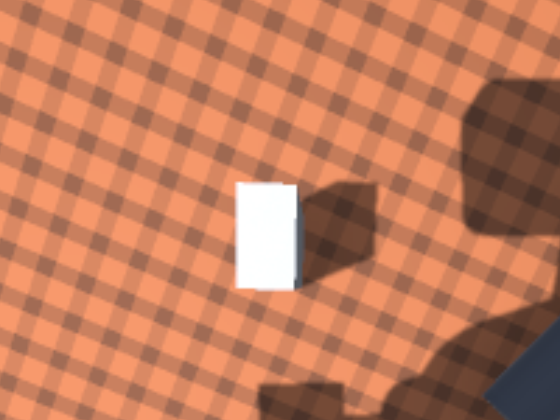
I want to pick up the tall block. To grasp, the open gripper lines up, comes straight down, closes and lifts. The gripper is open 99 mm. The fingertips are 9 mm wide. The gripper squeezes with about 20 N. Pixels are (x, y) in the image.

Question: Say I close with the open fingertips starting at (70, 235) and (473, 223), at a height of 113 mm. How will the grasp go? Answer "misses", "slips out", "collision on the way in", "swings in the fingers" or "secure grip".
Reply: misses
